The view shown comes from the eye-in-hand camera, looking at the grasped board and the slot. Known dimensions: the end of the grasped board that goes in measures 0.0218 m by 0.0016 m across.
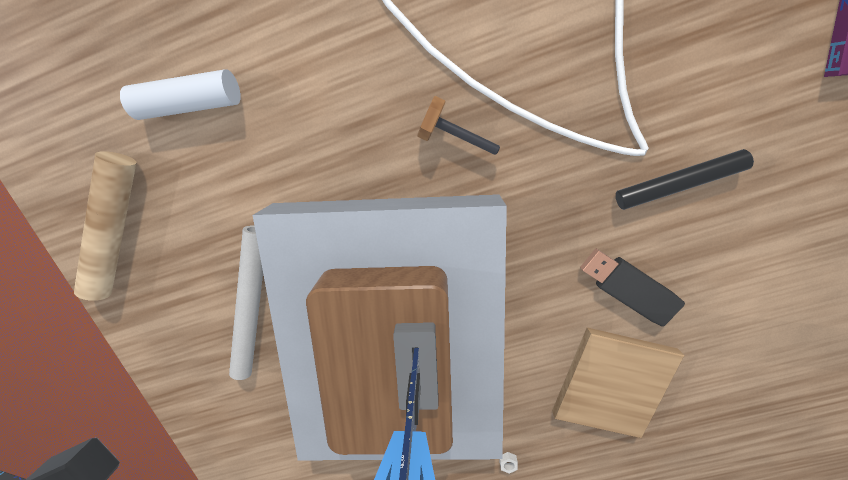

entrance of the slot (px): (416, 372)
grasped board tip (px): (416, 374)
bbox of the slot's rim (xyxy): [411, 347, 420, 395]
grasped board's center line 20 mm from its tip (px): (412, 411)
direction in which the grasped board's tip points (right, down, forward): [0.04, -0.28, 0.96]
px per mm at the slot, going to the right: 2.5
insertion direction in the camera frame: [0.04, -0.32, 0.95]
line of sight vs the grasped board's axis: 34.3 deg
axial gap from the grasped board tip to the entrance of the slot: 11.5 mm
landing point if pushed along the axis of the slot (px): (418, 356)
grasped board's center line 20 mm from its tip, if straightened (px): (413, 413)
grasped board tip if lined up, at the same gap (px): (414, 391)
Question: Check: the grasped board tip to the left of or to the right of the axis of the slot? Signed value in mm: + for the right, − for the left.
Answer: 0.1
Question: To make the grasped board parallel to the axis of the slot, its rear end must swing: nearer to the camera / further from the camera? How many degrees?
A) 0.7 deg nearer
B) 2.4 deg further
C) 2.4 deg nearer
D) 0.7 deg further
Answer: B
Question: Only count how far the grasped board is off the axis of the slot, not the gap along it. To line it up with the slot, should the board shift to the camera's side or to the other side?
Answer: the other side
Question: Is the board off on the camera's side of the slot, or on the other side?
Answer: the camera's side
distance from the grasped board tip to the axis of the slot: 7.5 mm
